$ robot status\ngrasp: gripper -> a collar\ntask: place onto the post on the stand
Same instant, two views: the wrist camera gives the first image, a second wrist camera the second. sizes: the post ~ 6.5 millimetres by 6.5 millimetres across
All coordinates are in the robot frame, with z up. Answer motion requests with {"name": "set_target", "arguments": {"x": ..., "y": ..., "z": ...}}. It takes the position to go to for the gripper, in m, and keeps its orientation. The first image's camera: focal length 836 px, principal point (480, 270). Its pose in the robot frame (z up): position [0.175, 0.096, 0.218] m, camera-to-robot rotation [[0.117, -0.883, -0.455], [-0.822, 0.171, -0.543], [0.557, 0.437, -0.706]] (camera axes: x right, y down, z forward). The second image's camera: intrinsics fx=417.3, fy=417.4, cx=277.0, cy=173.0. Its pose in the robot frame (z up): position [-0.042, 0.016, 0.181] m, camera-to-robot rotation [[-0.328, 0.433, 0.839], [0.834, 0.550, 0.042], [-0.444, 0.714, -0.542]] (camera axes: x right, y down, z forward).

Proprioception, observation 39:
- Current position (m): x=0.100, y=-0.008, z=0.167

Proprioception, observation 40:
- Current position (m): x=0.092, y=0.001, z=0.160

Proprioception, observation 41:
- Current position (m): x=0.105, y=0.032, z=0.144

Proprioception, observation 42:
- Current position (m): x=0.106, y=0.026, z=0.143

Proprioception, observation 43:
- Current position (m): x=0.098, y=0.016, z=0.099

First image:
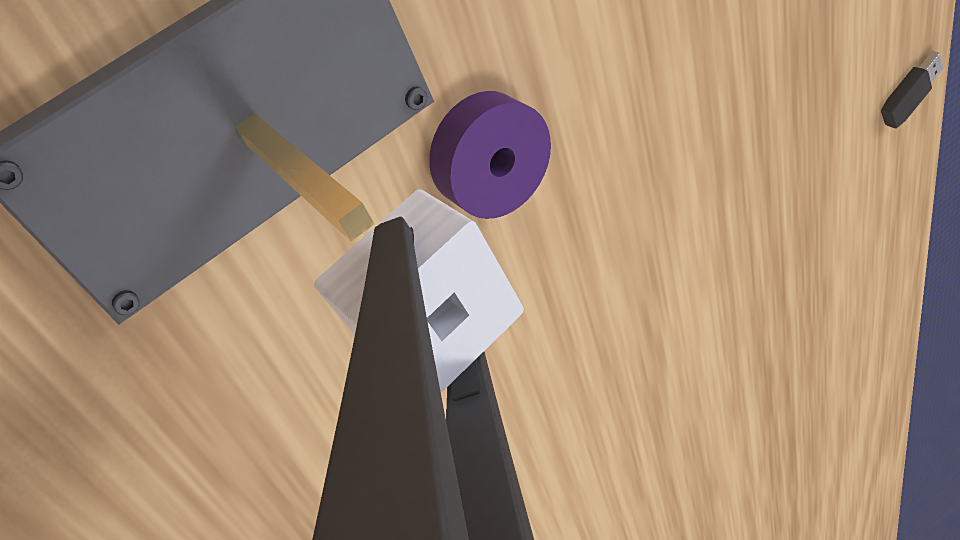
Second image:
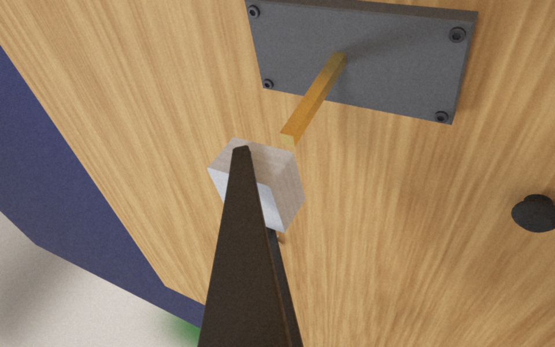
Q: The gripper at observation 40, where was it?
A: x=0.092, y=0.001, z=0.160
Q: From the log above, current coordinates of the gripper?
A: x=0.098, y=0.016, z=0.099
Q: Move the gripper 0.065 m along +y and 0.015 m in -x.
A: {"name": "set_target", "arguments": {"x": 0.083, "y": 0.081, "z": 0.099}}
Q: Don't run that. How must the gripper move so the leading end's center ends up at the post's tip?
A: {"name": "set_target", "arguments": {"x": 0.102, "y": 0.016, "z": 0.079}}
